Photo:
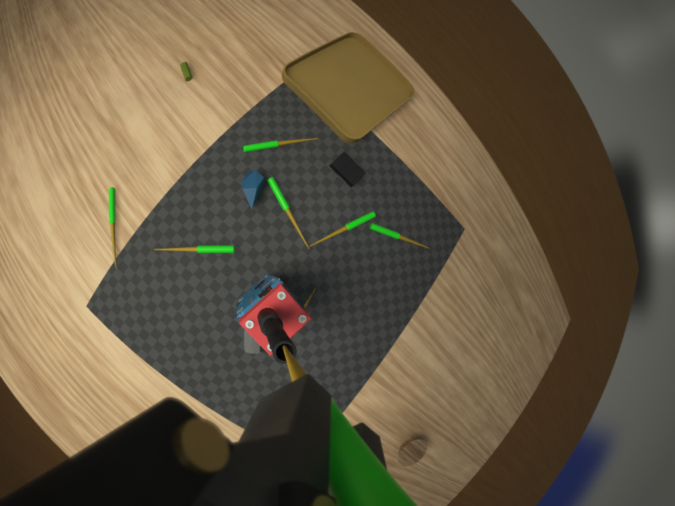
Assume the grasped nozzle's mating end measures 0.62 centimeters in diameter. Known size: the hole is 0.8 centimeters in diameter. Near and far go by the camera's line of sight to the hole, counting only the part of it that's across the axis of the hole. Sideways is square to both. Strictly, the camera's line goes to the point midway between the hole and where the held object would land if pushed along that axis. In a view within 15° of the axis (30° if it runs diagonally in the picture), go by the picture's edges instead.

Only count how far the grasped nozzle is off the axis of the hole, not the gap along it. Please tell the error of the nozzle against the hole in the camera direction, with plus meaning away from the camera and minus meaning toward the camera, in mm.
-4.5 mm

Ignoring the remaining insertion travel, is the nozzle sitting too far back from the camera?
No.

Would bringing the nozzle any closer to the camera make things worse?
Yes

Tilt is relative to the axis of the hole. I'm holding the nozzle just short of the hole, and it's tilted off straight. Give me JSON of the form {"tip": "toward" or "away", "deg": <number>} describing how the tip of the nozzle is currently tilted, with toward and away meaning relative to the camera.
{"tip": "away", "deg": 3}

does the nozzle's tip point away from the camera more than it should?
yes
